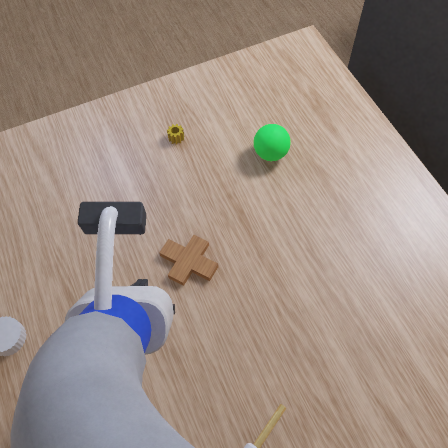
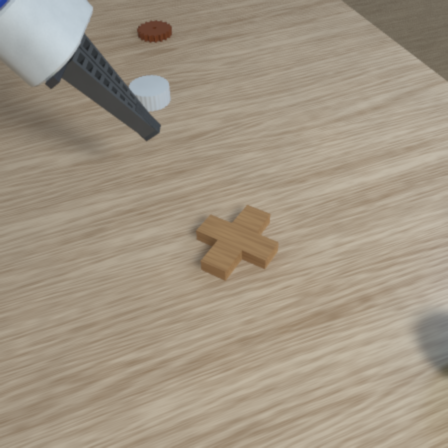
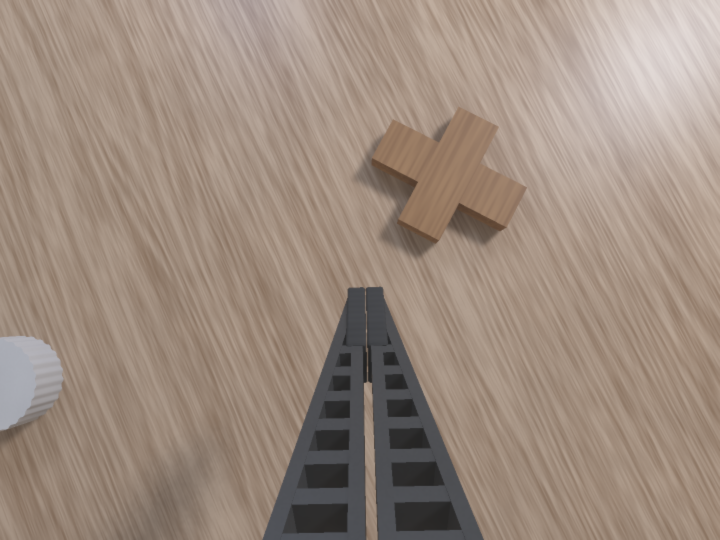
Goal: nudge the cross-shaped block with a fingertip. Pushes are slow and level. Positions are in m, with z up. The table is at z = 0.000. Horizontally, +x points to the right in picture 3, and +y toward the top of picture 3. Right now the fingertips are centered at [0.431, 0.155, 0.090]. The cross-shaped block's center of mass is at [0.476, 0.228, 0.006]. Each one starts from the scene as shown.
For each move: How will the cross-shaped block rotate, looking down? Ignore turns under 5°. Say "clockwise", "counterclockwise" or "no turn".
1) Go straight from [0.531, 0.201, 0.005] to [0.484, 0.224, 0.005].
no turn
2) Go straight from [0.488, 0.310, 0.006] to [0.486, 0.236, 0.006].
clockwise
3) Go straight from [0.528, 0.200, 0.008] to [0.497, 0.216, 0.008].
no turn
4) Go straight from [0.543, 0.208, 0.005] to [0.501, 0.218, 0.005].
no turn
